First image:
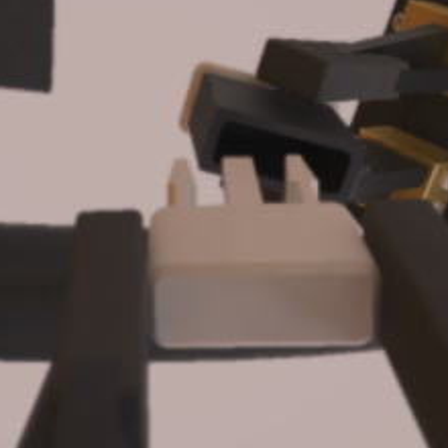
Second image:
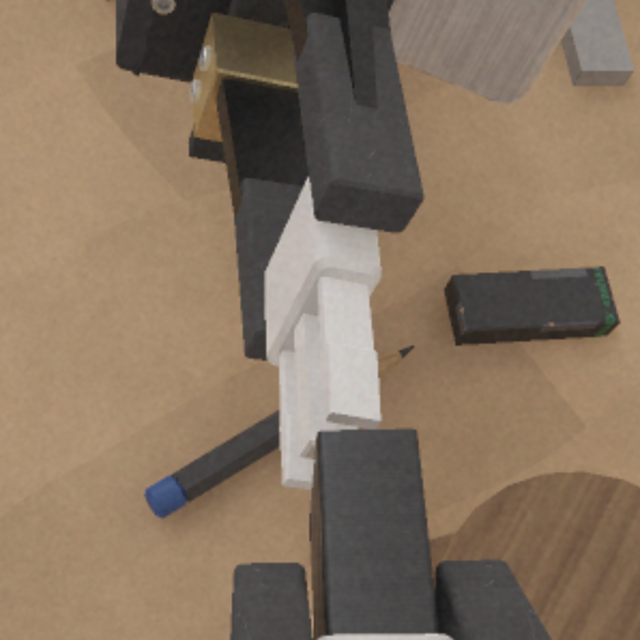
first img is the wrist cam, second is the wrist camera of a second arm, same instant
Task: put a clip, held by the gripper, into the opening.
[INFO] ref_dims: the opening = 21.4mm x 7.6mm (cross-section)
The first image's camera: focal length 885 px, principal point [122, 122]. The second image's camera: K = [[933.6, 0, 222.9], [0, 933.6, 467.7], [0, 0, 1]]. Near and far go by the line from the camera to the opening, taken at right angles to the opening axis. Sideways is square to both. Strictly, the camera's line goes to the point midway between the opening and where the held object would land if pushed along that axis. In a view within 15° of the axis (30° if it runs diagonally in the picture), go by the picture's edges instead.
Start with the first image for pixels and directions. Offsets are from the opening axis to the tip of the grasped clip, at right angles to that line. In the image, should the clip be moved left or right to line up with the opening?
Right
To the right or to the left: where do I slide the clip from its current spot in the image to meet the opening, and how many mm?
To the right, 8 mm
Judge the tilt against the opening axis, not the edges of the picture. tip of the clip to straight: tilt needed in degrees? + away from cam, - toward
-2°
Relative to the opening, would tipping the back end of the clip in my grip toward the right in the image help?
Yes
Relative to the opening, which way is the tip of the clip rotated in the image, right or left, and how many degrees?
Right, 3 degrees
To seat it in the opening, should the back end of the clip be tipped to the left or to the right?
right
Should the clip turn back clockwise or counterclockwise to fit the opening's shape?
clockwise
